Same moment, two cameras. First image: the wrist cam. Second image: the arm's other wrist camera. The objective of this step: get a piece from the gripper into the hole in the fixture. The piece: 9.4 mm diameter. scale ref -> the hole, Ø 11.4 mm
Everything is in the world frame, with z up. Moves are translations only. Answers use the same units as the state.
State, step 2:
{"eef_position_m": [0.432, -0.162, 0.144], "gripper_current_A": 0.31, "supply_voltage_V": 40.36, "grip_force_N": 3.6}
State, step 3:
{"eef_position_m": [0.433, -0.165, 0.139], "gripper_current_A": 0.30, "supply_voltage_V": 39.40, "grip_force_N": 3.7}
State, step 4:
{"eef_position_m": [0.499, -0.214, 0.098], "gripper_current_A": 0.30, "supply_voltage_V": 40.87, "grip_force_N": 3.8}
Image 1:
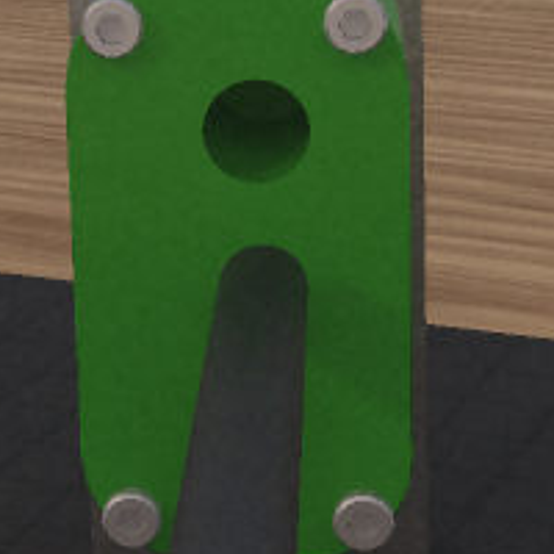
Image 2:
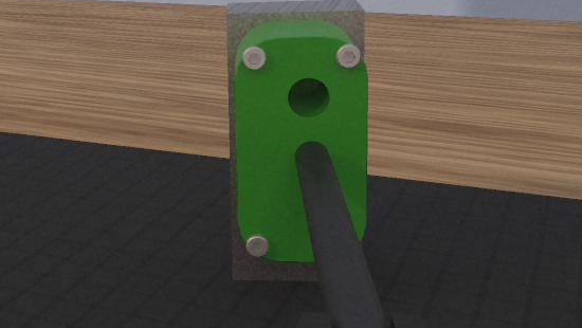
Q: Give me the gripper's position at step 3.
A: [0.433, -0.165, 0.139]
